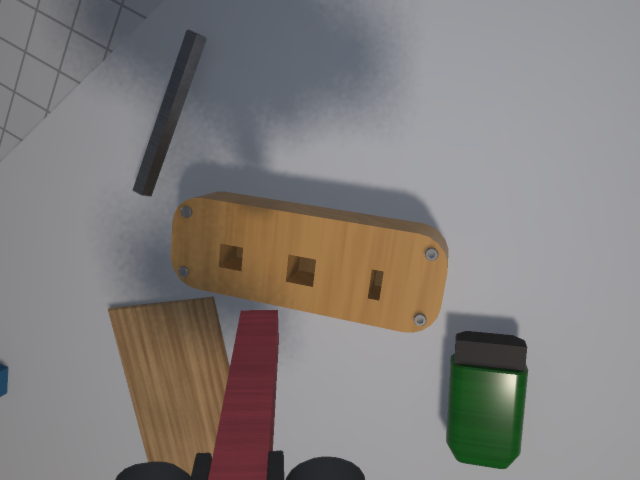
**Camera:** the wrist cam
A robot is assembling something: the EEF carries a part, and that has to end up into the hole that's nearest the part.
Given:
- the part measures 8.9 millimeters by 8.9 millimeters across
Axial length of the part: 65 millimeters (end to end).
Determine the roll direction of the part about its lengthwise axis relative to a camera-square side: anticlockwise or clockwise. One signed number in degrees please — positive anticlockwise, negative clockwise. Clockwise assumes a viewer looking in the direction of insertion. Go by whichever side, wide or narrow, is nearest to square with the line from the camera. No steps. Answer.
8
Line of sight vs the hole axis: 23 degrees
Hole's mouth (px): (300, 270)

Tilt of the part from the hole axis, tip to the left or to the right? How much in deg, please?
17 degrees left

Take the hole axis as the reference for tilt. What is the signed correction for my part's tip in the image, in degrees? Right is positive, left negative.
17°
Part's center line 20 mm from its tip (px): (253, 380)

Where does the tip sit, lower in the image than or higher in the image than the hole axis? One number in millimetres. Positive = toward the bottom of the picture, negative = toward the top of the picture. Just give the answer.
1.7

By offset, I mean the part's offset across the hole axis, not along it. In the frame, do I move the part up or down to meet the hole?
up
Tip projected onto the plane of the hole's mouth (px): (309, 276)
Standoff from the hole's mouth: 43.1 mm
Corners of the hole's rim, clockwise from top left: (288, 254), (316, 259), (313, 287), (285, 281)
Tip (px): (260, 325)

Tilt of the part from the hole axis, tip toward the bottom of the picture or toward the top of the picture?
Up

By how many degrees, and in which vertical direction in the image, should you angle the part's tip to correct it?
11° down
